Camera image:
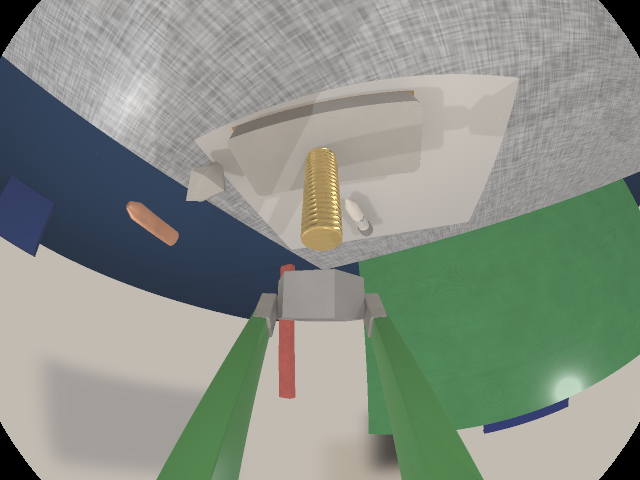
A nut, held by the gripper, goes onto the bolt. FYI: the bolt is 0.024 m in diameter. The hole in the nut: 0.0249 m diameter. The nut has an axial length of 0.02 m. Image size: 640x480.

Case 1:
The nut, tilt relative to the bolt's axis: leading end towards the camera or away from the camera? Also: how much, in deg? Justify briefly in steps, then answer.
Leading end at (319, 279)
20 mm back along its center line: (318, 319)
If it were straight, that would be at (319, 318)
The difference has a component of 2.1 px away from the camera
At about 0.52 px/mm, that's 2.1 / 0.52 = 4.0 mm
Its tail end leans asin(4.0 / 20) = 12° that way, so its leading end points towards the camera
Answer: 12° towards
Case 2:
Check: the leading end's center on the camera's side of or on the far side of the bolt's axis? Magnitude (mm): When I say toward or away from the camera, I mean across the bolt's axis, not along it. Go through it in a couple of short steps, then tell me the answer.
Leading end at (319, 279), bolt at (321, 240)
Gap along the axis ≈ 23.1 mm
Pushed straight on, it lands at (319, 241)
Its miss has a component of 0.8 px away from the camera
Scale that way ≈ 1.01 px/mm
Offset = 0.8 / 1.01 = 0.8 mm
Answer: 0.8 mm to the far side
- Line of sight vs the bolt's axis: 56°
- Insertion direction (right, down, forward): [0.00, -0.83, 0.56]
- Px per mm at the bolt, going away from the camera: 1.0
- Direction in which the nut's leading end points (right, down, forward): [0.01, -0.92, 0.38]
